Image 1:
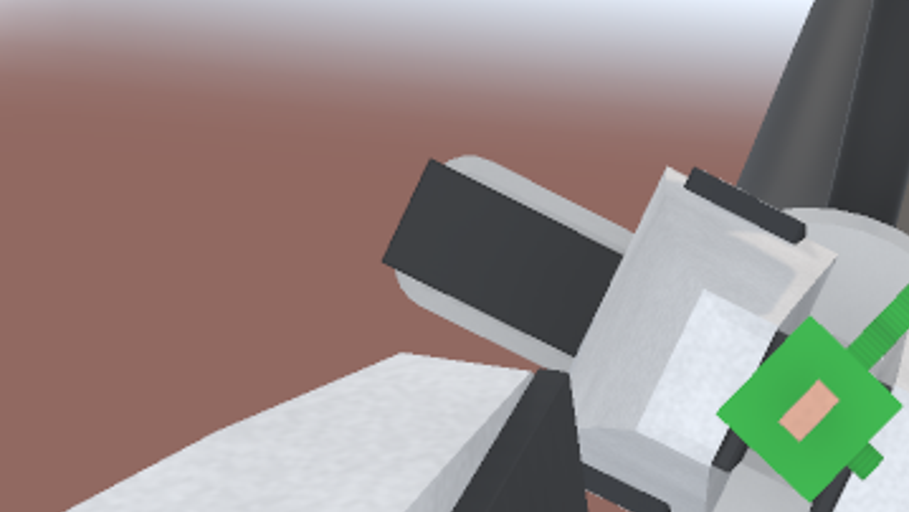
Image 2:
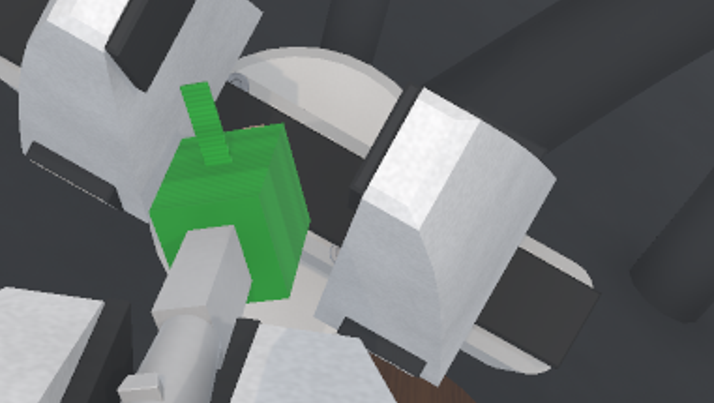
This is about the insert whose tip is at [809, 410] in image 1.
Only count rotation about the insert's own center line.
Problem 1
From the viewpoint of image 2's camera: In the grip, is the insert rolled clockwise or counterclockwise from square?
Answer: Counterclockwise
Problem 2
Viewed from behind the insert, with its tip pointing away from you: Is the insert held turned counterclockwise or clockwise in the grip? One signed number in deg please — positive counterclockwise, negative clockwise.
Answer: 18
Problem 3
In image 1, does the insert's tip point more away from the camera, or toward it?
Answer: Toward
